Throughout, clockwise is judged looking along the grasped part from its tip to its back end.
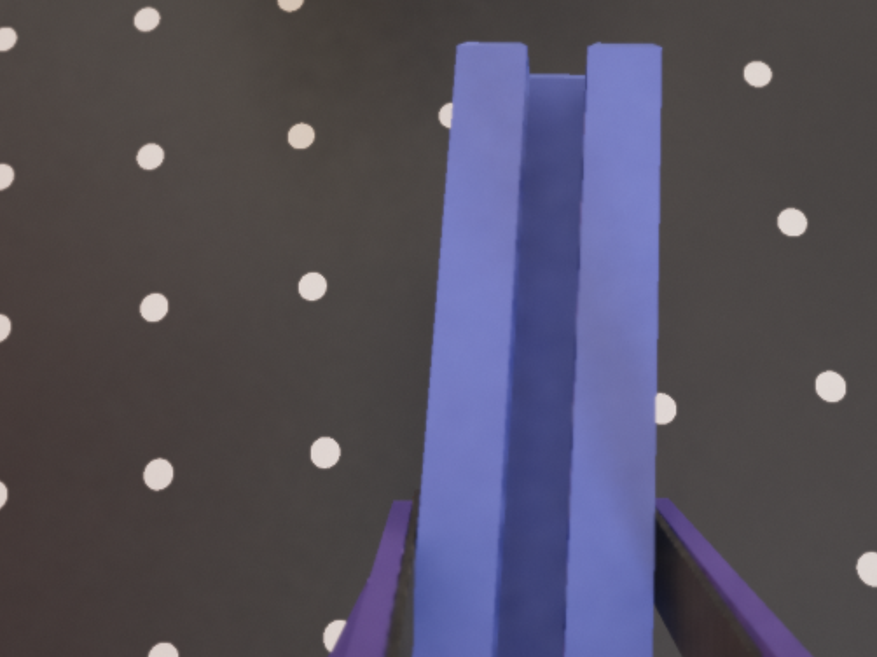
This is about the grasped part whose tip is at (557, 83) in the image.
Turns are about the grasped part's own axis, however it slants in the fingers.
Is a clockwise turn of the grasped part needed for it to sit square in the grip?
No

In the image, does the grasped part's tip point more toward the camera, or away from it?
Away

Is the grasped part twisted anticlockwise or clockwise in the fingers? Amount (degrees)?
Clockwise, 8 deg
